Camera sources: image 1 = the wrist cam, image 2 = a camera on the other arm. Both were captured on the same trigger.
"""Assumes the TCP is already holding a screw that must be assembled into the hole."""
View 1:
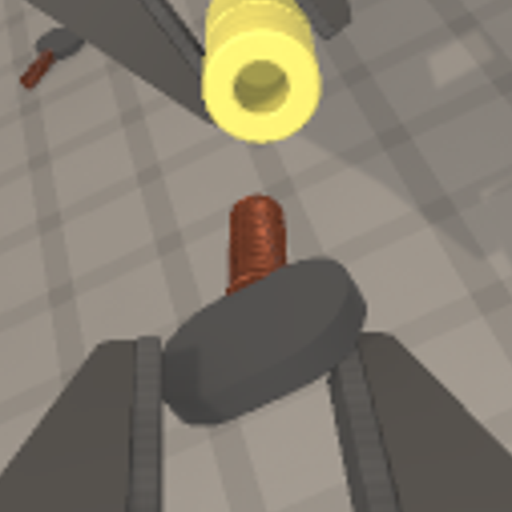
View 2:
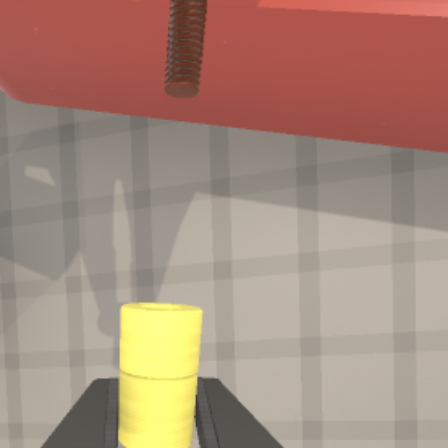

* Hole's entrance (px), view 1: (262,89)
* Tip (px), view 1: (257,217)
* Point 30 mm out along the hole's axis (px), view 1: (271,216)
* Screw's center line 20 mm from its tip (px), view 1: (257,353)
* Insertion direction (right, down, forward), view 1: [-0.02, -0.58, 0.81]
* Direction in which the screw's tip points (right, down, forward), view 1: [0.00, -0.61, 0.80]
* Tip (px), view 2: (181,91)
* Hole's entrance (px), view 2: (161,306)
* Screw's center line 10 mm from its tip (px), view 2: (188,4)
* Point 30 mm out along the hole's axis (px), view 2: (172,89)
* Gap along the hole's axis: 29.6 mm
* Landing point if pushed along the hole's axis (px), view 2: (169,307)
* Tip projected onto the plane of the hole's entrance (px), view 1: (251,93)
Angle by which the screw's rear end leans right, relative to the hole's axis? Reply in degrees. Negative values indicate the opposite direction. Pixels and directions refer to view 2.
+1.9
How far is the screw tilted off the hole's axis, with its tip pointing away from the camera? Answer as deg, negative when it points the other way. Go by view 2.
-0.6
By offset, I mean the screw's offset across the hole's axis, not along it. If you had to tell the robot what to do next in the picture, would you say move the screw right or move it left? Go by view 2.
I'd say move it left.
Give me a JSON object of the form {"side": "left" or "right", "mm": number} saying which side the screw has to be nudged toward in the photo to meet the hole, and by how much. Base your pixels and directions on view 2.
{"side": "left", "mm": 1.2}
